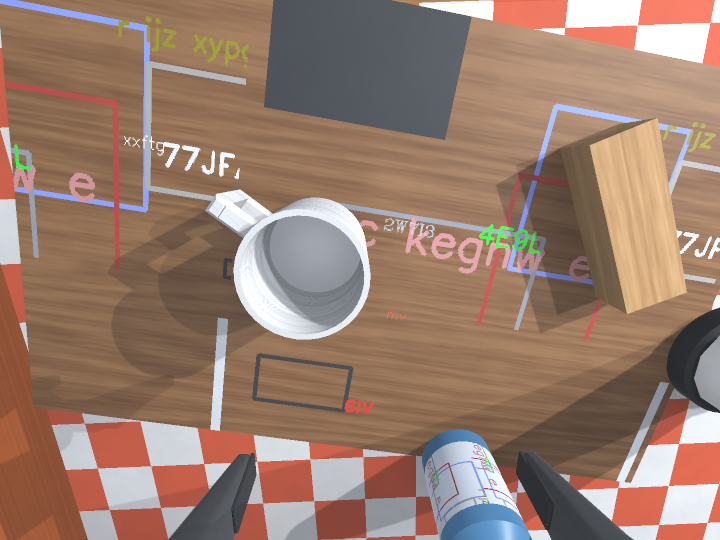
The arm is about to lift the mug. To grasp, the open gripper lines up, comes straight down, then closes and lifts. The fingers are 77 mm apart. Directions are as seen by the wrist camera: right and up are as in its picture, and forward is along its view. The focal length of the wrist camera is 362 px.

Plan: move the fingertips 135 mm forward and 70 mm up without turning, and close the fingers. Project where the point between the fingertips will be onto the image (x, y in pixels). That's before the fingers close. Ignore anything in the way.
(371, 250)

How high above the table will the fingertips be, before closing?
36 mm

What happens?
It's held firmly, and lifts cleanly.

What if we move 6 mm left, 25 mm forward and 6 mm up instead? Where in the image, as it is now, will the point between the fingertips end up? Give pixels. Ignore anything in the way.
(364, 411)

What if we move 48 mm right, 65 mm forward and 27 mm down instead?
(478, 446)

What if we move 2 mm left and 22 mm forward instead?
(377, 430)

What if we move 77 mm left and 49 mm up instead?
(125, 295)
